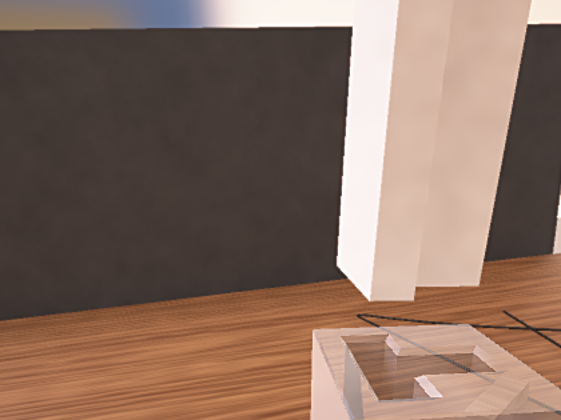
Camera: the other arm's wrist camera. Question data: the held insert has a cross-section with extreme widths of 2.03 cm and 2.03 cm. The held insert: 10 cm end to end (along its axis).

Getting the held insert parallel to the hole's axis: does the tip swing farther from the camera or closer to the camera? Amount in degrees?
Closer, 1°
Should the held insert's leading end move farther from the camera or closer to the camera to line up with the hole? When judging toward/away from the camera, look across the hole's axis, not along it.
Closer
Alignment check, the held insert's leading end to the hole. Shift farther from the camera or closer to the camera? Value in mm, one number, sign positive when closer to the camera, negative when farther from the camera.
4.9
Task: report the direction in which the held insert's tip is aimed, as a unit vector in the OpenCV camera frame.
[-0.03, 0.94, 0.34]
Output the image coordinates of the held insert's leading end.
[410, 280]
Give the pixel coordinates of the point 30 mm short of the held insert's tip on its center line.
[436, 78]
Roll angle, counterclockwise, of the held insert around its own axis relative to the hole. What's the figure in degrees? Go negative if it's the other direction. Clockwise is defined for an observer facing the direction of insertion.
1
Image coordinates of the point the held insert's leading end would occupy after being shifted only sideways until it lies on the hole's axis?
[432, 289]
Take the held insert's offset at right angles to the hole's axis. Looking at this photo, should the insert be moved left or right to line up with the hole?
It should be moved right.
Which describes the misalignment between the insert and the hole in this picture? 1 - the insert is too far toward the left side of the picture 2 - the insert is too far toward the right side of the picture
1
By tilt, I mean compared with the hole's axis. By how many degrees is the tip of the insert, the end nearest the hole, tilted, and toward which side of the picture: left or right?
2° to the left
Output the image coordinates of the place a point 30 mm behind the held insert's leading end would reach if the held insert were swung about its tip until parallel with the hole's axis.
[429, 79]
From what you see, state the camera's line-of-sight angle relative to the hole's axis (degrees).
66°
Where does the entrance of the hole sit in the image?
[424, 360]
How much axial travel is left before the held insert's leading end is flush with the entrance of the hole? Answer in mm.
11.9 mm
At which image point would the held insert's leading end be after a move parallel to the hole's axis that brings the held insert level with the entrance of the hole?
[404, 346]
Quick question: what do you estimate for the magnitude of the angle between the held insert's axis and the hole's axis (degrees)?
2°
